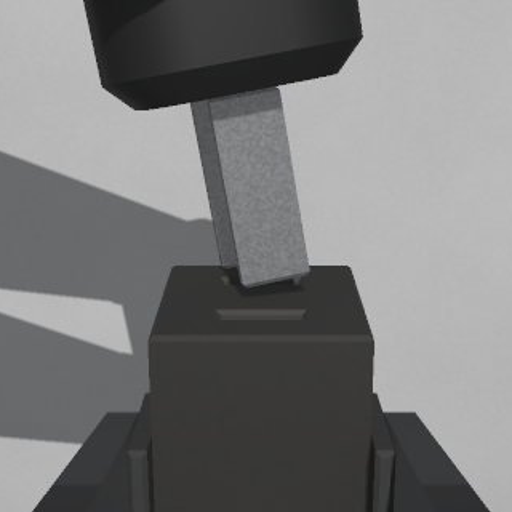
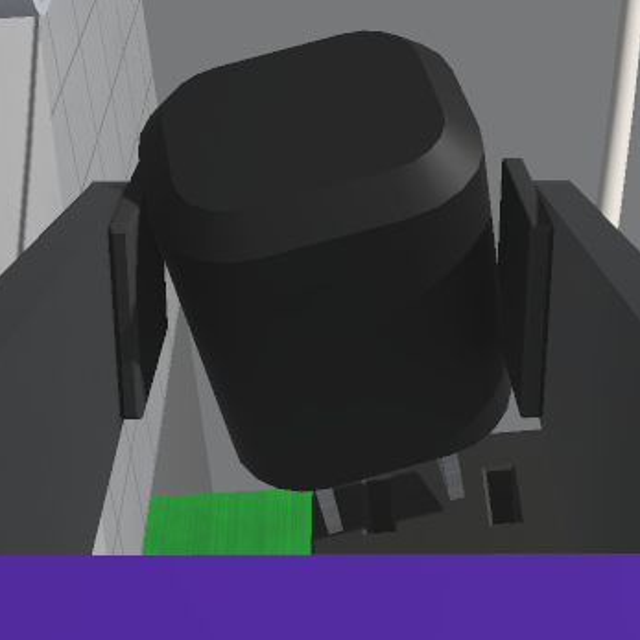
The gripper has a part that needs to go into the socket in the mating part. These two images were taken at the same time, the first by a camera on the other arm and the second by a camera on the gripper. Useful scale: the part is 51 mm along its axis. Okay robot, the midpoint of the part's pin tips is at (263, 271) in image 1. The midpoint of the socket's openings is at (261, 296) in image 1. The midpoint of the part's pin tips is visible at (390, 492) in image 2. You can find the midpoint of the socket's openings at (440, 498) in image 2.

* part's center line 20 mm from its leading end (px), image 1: (225, 56)
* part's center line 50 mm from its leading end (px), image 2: (300, 123)
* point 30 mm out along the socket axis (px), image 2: (417, 263)
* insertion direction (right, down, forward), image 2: [0.11, 0.82, 0.56]
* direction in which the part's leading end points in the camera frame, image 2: [0.17, 0.71, 0.69]
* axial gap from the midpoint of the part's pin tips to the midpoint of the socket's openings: 1 mm
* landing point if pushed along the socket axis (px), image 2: (391, 500)
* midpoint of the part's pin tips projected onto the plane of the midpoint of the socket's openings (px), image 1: (263, 283)

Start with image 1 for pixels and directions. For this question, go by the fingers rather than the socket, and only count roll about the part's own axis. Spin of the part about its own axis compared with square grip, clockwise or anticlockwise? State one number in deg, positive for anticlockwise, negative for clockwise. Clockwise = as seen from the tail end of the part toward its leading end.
12

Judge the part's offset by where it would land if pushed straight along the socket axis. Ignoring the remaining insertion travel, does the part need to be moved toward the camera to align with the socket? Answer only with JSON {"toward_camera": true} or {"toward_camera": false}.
{"toward_camera": true}

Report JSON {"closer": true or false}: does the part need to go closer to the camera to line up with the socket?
{"closer": true}

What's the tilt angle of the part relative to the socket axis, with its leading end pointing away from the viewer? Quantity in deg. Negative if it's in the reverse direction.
-3

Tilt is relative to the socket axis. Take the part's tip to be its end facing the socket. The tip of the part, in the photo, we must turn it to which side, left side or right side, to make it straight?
left

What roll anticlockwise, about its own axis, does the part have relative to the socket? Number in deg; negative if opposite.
11
